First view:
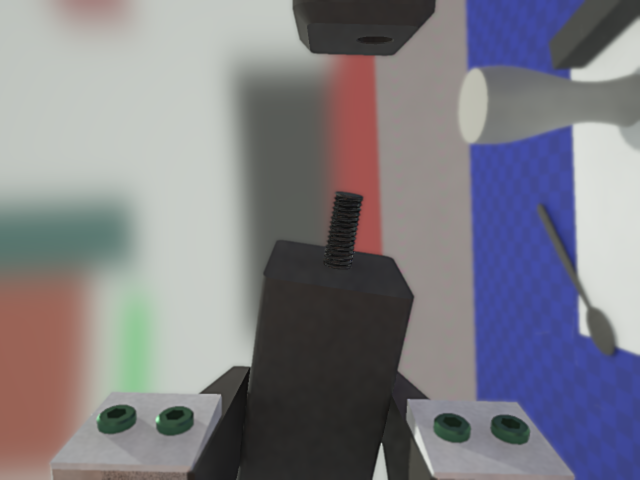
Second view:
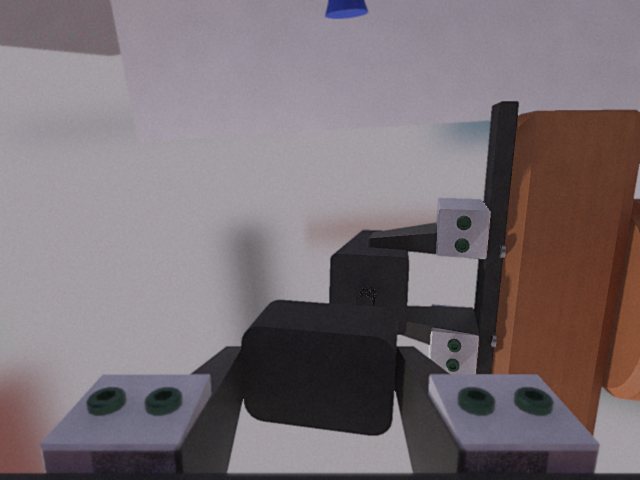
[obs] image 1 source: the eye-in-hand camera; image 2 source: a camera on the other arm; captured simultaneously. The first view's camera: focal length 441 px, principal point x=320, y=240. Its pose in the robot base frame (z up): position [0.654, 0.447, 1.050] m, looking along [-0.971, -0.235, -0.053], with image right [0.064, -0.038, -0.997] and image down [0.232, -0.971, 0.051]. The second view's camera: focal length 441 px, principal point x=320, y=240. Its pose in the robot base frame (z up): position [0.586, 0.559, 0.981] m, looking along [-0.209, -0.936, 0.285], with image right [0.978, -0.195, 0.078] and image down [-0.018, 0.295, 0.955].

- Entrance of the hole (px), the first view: x=375, y=40
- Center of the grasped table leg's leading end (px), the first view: x=349, y=193
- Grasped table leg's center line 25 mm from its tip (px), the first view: x=328, y=314
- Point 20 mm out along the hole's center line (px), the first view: x=369, y=151
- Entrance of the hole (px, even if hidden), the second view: x=339, y=331
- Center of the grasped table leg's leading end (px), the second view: x=364, y=304
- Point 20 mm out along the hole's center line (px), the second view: x=350, y=302
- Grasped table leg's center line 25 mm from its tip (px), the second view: x=370, y=287
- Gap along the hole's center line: 27.9 mm
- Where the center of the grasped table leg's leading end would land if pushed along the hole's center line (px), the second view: x=352, y=346
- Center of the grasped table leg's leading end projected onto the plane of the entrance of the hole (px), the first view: x=356, y=35
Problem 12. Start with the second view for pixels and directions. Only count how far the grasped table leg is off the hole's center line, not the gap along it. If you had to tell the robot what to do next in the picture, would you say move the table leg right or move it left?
I'd say move it left.
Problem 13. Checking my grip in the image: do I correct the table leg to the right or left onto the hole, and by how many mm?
Left, 4.2 mm
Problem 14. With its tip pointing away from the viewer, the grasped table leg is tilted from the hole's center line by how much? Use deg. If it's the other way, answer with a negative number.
-7
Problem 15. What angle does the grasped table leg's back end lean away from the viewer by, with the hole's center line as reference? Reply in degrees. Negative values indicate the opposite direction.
7
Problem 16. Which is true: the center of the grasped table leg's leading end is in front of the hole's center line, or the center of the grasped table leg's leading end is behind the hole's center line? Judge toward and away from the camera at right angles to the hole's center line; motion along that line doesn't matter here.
Behind
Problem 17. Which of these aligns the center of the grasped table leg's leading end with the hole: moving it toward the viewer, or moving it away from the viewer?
Toward
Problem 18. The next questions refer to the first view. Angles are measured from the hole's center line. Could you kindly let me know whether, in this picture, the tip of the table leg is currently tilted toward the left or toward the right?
The tip is tilted toward the right.
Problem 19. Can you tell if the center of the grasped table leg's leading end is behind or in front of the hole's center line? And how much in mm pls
3.6 mm in front
